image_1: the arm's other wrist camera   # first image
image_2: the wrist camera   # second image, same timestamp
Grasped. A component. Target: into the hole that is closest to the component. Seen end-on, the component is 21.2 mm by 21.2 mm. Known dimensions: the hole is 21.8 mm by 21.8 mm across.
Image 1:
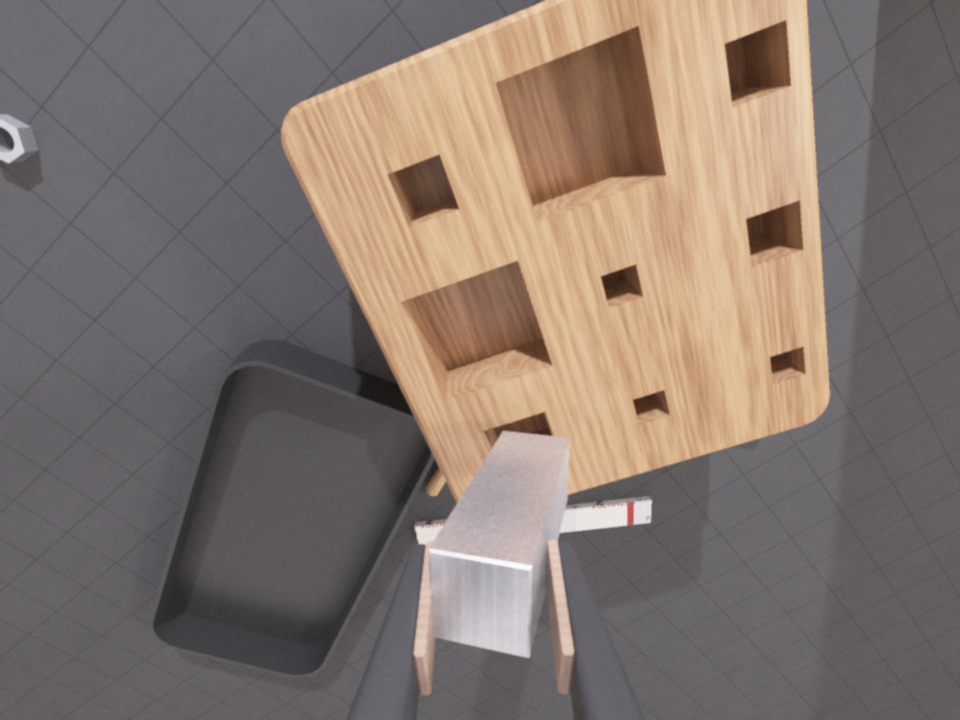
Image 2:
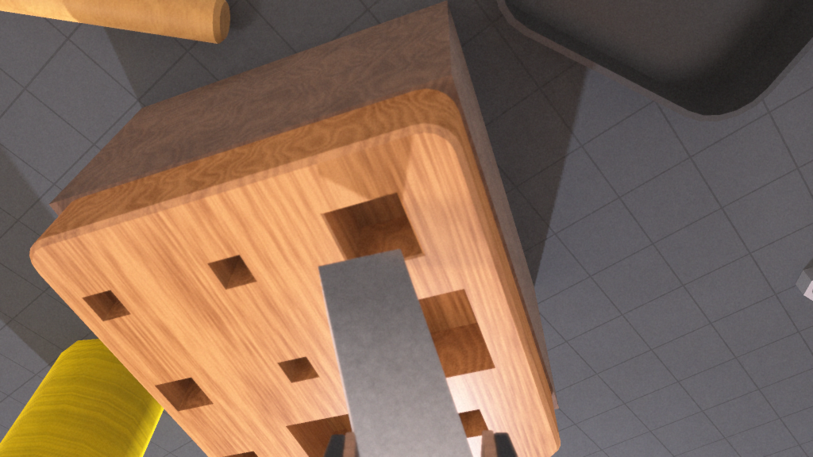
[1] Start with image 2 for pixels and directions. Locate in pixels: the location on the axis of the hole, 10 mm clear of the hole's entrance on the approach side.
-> (370, 257)
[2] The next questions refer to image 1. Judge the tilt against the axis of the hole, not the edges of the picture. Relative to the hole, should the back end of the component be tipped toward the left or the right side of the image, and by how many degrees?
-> Toward the right side, 15 degrees
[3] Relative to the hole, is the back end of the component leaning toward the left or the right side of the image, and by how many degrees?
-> Toward the left side, 15 degrees
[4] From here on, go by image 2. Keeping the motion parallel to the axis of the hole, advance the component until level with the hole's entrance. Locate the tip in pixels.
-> (367, 246)
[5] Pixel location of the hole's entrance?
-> (373, 234)
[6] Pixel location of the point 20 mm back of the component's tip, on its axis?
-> (379, 345)
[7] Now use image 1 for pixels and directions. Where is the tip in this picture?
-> (535, 464)
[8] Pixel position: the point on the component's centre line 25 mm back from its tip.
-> (519, 503)
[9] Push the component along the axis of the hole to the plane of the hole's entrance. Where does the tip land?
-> (529, 437)
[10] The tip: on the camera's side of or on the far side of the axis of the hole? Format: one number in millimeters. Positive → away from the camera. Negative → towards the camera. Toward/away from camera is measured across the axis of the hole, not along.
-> -3.6
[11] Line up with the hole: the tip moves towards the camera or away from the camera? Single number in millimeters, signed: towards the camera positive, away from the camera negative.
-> -3.6
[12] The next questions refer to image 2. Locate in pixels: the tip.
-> (361, 281)
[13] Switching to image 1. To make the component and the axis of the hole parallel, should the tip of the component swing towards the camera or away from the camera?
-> towards
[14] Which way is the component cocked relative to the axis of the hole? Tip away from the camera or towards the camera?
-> away
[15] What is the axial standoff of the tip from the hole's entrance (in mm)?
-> 15.3
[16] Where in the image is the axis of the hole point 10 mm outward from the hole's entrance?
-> (526, 465)
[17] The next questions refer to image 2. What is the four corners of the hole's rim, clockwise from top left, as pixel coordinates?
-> (322, 214), (396, 193), (422, 254), (353, 272)
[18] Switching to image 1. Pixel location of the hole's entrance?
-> (523, 447)
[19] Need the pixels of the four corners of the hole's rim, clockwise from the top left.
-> (483, 432), (544, 413), (561, 461), (503, 479)
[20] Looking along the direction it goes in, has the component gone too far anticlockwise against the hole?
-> No
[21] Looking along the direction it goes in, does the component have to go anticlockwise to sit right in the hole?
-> Yes
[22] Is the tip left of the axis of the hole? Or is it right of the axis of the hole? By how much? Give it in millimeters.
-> 2.8 mm right
